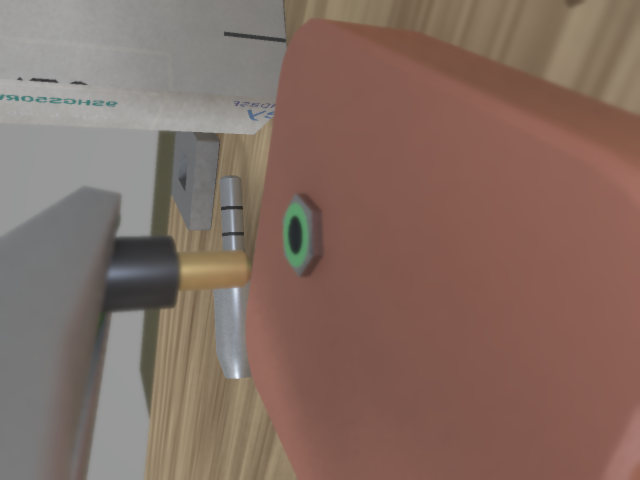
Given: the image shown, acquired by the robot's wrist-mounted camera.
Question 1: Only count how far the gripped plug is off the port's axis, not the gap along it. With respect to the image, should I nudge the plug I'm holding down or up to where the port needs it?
up
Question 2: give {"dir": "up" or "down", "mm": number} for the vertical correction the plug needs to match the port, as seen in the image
{"dir": "up", "mm": 4.8}
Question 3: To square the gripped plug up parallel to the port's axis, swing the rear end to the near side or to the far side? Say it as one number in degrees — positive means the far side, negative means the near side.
0
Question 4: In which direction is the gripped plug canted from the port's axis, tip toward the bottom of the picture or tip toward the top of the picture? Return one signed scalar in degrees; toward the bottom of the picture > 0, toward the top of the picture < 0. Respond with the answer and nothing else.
0
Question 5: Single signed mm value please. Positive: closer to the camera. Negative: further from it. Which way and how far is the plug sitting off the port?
3.6
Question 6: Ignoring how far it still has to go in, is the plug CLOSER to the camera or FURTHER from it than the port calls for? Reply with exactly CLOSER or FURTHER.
CLOSER
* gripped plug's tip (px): (246, 268)
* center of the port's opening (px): (295, 235)
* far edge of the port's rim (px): (288, 235)
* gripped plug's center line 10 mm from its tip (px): (178, 271)
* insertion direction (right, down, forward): [0.91, -0.03, 0.41]
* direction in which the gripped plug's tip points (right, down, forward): [0.91, -0.03, 0.41]
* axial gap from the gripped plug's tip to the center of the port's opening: 9.3 mm
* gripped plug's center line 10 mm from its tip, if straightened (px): (178, 271)
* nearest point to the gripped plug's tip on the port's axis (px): (238, 236)
